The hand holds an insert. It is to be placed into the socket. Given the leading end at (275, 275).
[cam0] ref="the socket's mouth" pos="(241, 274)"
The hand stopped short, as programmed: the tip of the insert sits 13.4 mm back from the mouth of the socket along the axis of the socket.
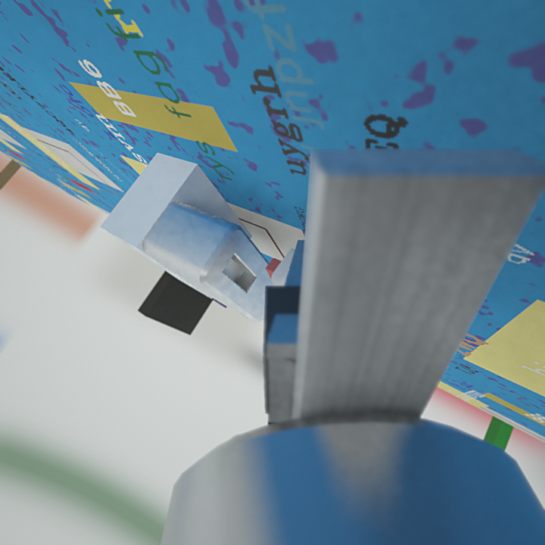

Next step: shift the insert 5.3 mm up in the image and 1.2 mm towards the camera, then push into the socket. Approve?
Not yet. That move goes the wrong way. Roll the insert 8.2° counterclockwise, as seen from its tail end. Shift the insert 5.3 mm down in the image and 1.2 mm towards the camera. Then slide it straight in.
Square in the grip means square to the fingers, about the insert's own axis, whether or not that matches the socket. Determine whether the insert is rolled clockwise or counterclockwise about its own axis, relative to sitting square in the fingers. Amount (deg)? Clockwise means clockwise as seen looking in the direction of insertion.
Counterclockwise, 25.1°
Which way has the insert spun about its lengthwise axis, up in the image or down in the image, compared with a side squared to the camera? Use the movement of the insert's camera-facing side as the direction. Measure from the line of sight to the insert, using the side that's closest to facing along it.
Up
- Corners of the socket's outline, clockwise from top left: (234, 254), (256, 277), (246, 292), (223, 271)
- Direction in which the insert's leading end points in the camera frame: [-0.79, -0.36, 0.49]
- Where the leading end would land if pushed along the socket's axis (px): (248, 263)
